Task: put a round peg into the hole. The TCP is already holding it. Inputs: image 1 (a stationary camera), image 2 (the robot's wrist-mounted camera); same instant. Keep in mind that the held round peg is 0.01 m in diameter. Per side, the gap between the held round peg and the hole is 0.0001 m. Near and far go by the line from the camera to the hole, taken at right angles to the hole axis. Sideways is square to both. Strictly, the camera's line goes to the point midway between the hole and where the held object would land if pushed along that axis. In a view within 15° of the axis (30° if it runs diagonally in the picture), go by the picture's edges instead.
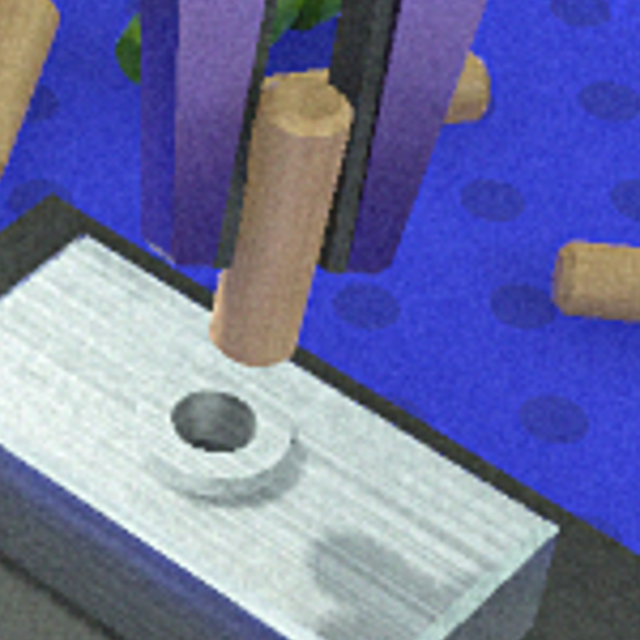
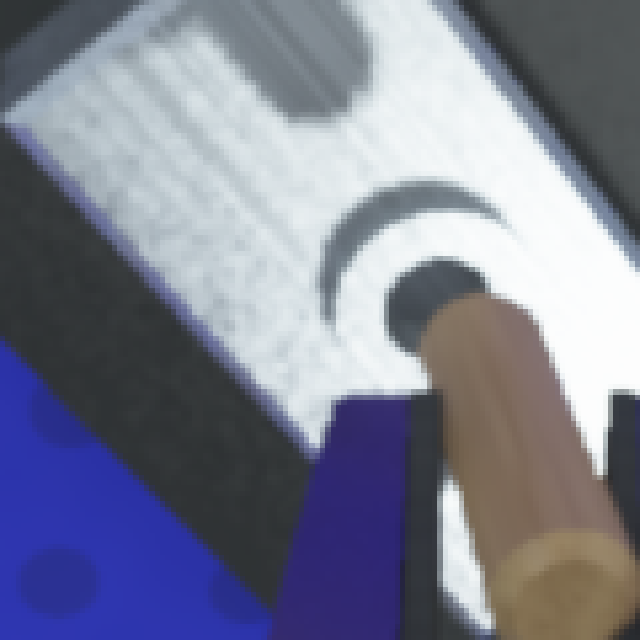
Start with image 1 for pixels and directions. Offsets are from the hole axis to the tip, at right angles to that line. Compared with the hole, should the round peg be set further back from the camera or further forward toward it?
Further back

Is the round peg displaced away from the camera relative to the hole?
No

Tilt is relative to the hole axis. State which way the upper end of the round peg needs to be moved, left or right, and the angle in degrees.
Left, 2.4 degrees

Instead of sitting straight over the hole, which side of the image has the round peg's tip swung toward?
Left

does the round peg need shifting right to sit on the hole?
no

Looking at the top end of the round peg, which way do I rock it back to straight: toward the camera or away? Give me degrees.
Toward the camera, 2.6°

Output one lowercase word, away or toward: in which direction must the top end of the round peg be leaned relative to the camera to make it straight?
toward
